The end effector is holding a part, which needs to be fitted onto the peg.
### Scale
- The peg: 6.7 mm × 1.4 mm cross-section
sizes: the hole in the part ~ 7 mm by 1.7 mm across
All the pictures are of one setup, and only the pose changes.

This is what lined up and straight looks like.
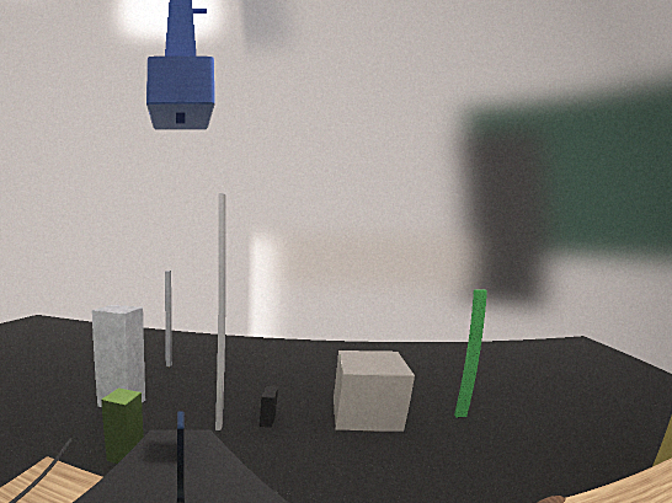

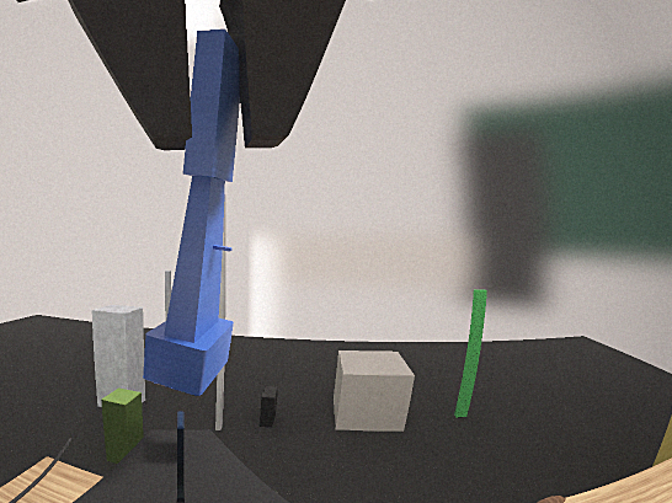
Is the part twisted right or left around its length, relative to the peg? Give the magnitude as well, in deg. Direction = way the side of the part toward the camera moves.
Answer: Left, 24°
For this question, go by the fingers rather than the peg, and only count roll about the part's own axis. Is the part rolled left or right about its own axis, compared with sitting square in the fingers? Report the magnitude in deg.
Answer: Left, 24°

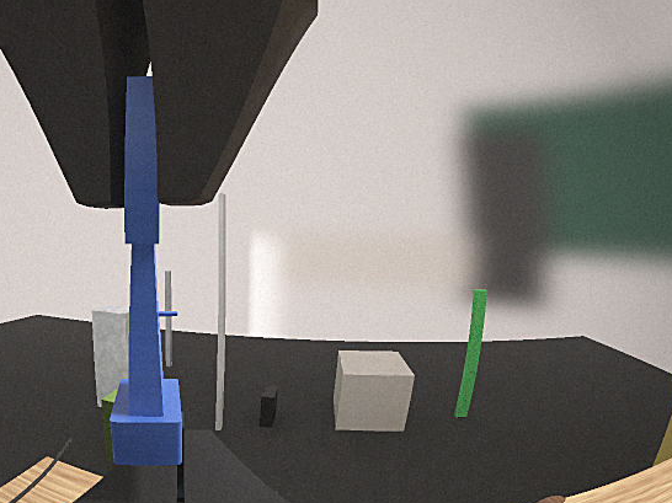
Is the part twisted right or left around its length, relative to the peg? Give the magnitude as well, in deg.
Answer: Right, 3°
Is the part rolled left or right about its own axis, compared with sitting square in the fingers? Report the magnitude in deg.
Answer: Right, 21°

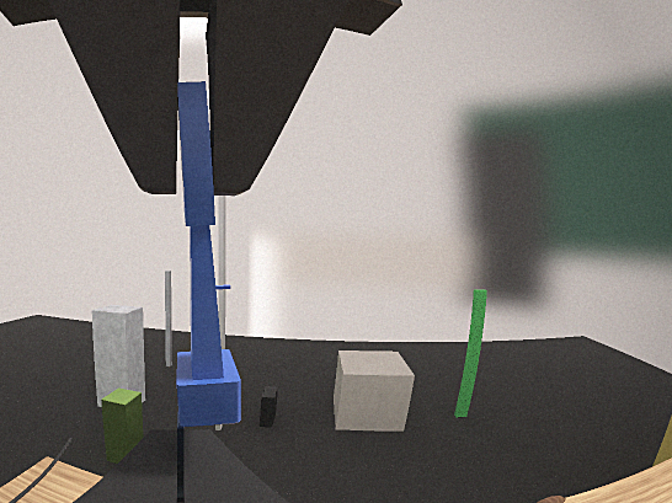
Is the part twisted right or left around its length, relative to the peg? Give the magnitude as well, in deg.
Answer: 0°
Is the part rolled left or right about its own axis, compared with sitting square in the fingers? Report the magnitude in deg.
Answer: 0°

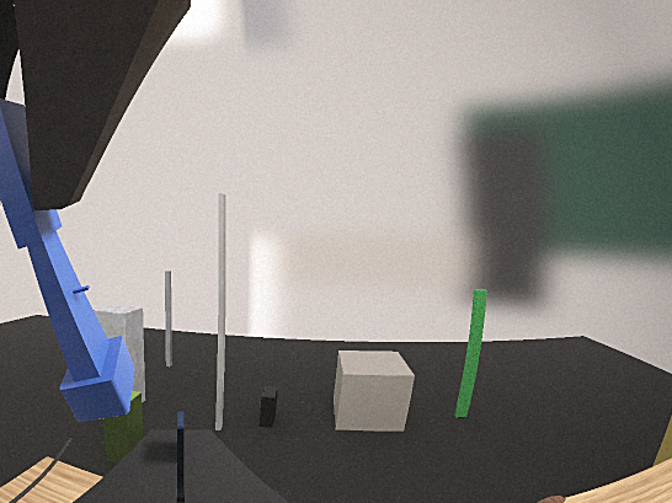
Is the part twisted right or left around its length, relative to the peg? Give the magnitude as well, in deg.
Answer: Right, 1°
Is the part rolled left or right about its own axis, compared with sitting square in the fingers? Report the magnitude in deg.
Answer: Right, 2°

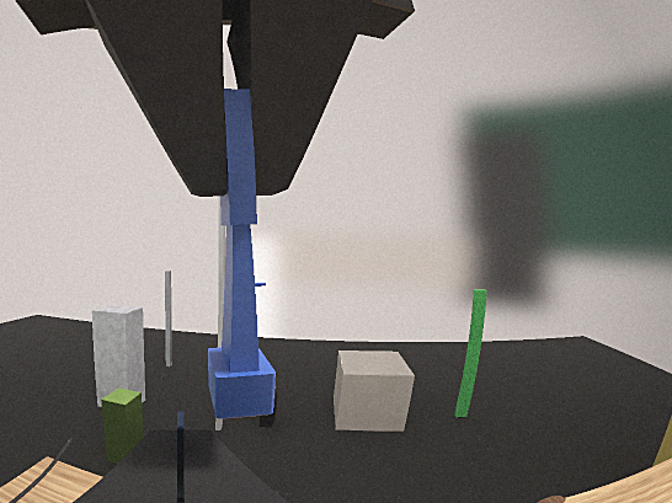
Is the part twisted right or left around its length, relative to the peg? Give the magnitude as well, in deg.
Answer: Right, 1°
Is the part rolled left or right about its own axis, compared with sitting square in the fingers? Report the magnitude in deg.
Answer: Right, 1°

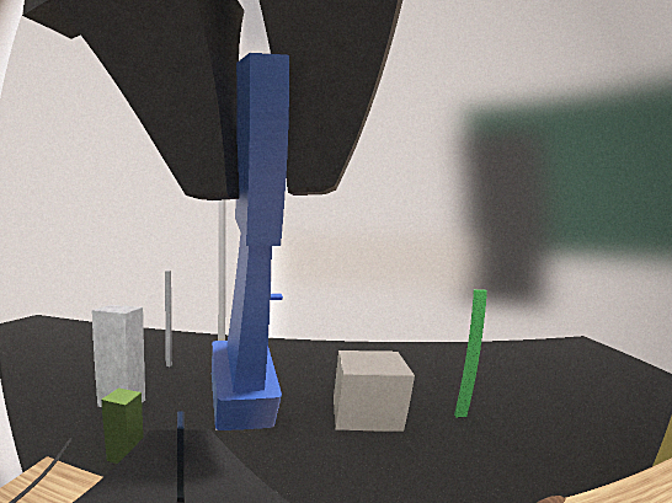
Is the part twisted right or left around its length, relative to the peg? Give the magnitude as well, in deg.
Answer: Left, 1°
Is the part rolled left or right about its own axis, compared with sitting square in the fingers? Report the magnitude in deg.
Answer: Right, 23°

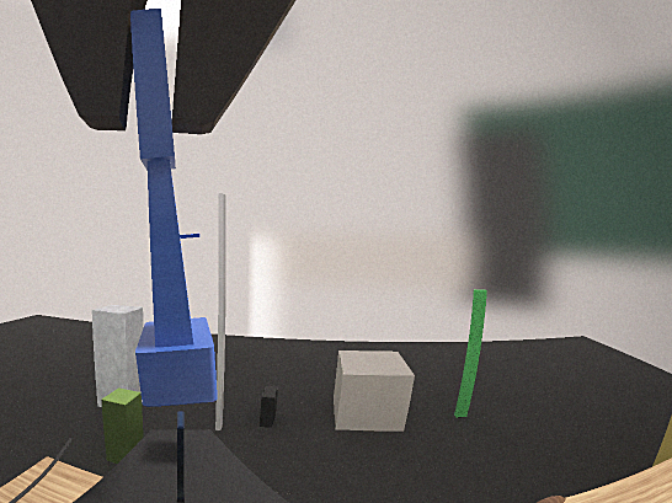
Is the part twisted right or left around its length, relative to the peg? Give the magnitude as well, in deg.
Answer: 0°
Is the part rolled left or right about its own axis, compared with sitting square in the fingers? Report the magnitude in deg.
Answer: 0°
